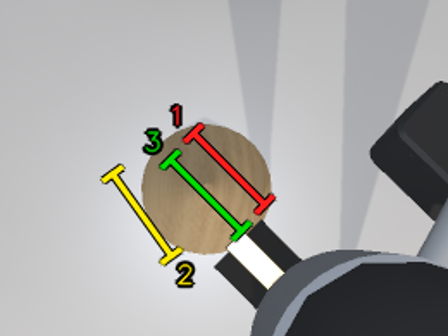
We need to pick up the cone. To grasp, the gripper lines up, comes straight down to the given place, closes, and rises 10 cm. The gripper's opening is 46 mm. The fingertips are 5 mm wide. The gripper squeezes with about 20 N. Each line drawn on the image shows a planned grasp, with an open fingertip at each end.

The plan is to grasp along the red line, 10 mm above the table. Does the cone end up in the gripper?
No.
